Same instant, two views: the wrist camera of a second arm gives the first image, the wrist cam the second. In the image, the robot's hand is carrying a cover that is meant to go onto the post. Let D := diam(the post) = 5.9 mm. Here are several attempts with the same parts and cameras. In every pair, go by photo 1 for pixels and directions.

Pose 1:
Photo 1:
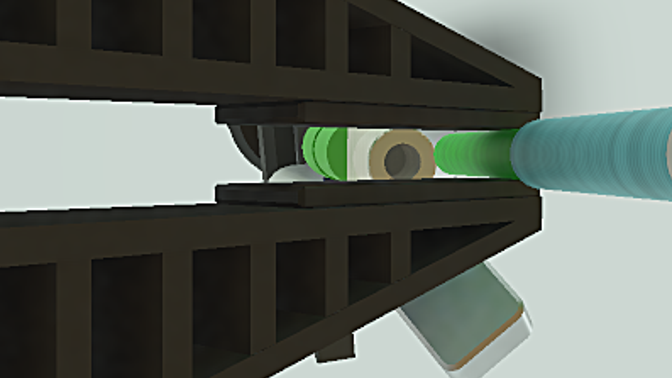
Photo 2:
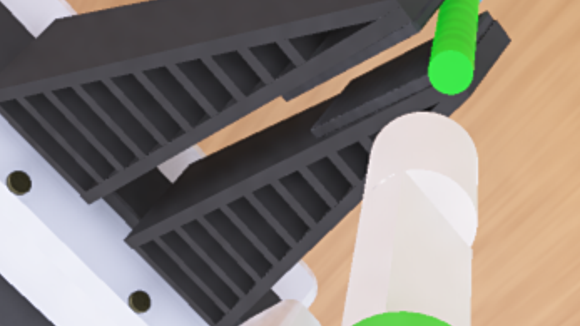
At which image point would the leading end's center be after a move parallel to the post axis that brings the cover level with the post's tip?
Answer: [446, 163]

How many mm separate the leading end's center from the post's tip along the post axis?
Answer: 29.4 mm

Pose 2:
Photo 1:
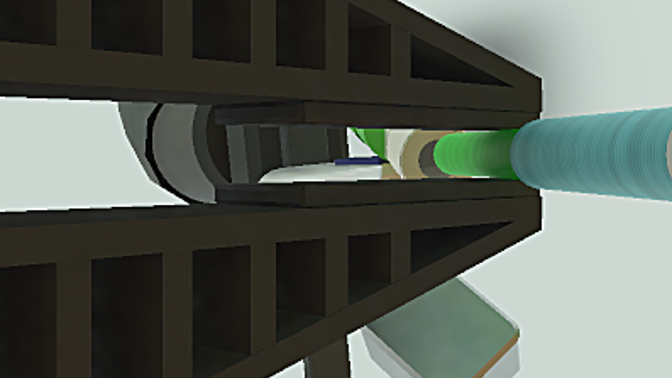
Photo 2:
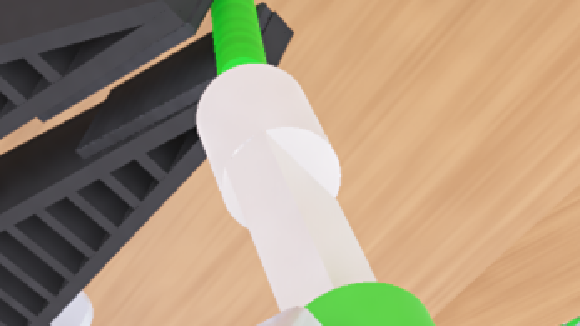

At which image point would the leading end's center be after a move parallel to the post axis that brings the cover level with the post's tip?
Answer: [459, 160]

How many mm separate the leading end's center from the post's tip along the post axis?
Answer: 12.3 mm

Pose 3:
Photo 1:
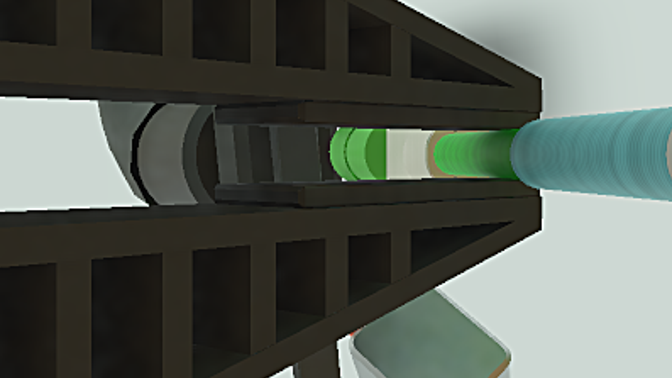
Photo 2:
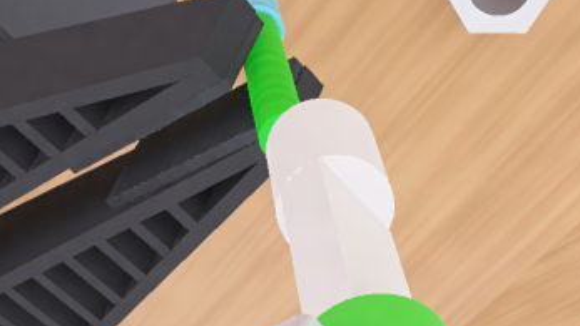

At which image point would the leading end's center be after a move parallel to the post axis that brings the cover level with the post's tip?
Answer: [482, 154]

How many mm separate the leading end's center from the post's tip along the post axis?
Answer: 10.1 mm

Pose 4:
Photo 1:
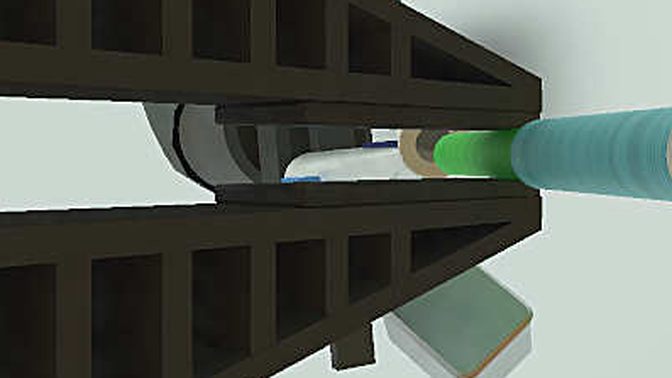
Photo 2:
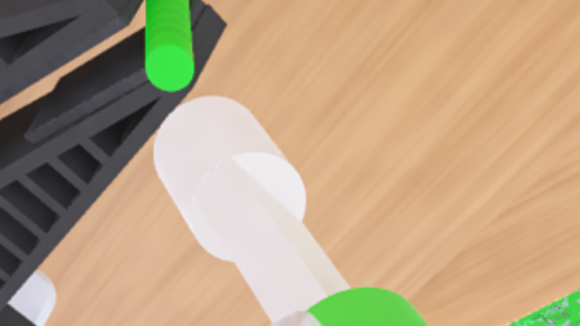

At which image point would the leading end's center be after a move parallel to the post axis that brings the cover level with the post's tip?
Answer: [477, 142]

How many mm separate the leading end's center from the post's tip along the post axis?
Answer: 25.5 mm

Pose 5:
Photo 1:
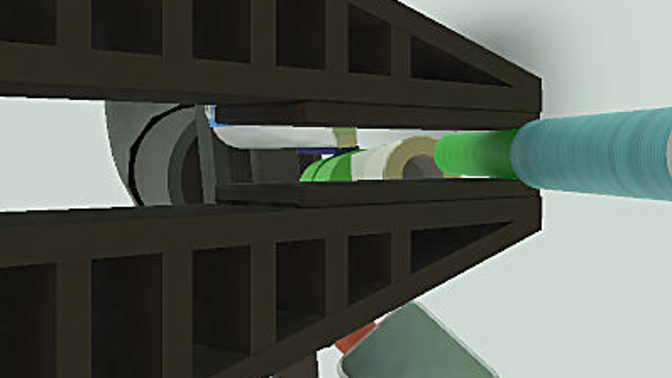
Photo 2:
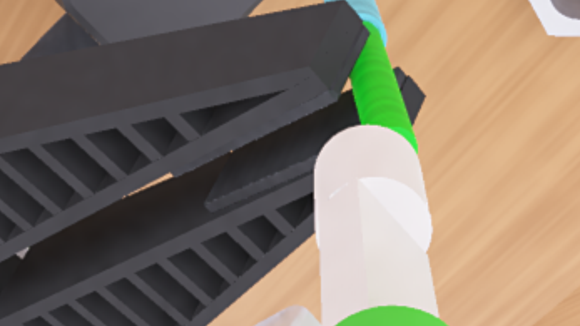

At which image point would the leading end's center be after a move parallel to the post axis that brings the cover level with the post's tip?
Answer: [436, 176]

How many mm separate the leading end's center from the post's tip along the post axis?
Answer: 8.1 mm

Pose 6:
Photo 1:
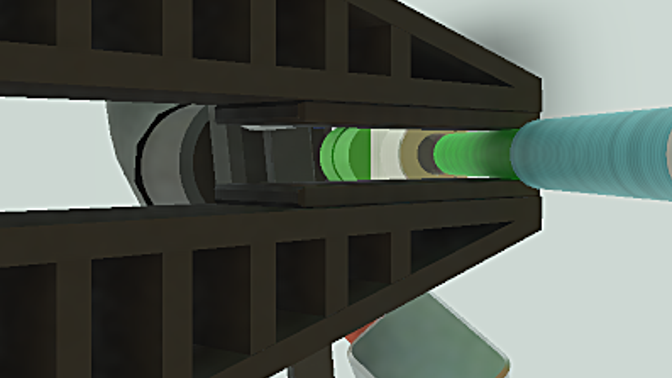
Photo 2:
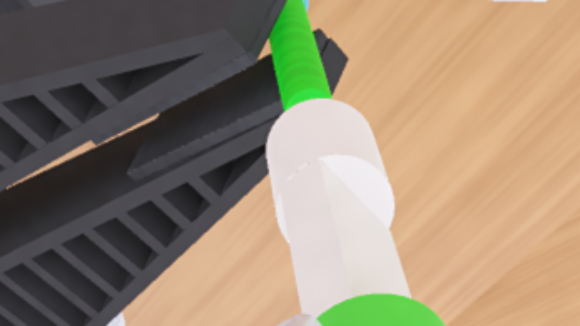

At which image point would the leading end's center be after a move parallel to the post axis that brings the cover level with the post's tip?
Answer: [454, 154]

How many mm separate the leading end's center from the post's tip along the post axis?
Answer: 9.9 mm
